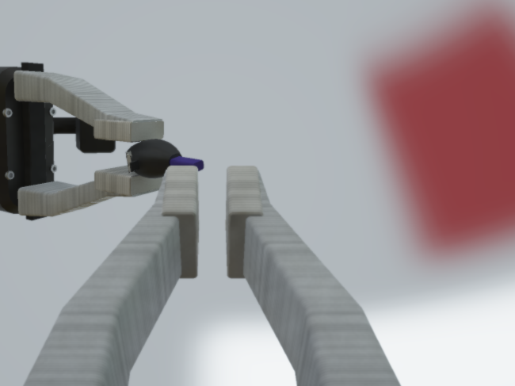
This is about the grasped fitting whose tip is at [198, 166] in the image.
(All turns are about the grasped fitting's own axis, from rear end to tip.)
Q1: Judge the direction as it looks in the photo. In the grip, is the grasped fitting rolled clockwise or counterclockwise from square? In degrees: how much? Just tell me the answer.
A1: Counterclockwise, 11°
